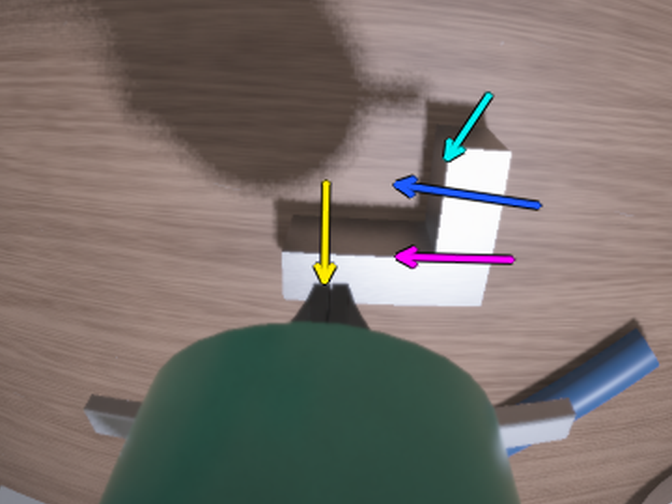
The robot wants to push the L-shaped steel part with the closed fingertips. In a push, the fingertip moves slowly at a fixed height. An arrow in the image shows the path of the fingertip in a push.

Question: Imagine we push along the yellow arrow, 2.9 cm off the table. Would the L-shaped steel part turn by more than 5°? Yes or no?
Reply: Yes
